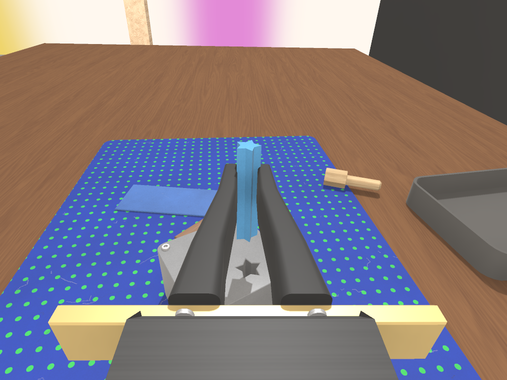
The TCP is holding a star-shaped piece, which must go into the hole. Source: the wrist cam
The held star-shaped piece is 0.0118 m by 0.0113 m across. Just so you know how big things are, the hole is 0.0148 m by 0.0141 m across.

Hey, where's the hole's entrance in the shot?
(248, 268)
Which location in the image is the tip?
(245, 234)
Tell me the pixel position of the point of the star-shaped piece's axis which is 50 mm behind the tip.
(247, 153)
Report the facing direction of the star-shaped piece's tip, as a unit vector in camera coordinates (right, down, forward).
[-0.02, 0.84, 0.54]
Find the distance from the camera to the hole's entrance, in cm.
19.0 cm
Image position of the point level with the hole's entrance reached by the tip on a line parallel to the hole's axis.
(245, 267)
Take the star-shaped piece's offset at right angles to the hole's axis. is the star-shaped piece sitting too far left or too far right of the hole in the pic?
too far left
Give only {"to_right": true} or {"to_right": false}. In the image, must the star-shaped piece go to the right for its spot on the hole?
{"to_right": true}
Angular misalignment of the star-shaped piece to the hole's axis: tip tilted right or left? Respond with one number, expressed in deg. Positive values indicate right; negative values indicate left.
0
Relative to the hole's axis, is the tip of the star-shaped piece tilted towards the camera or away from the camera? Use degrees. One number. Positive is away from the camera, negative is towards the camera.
0
